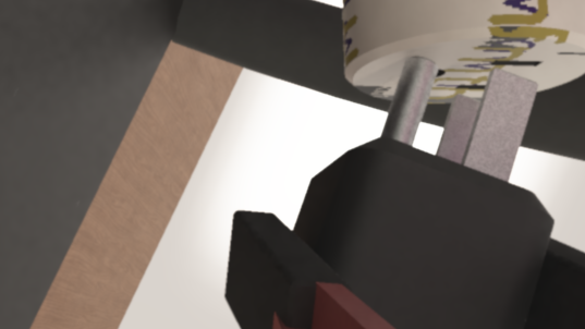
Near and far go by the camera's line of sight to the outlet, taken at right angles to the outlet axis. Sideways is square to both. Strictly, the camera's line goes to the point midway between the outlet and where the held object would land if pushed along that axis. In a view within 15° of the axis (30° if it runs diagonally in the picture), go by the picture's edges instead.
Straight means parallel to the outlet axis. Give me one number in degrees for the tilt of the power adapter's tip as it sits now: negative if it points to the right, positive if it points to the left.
-18°
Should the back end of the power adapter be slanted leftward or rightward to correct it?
It should be slanted rightward.
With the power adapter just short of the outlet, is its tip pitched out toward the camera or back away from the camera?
Back away from the camera
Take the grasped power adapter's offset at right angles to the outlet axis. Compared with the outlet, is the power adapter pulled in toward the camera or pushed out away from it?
Pulled in
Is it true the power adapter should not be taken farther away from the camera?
No
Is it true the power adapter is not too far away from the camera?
Yes
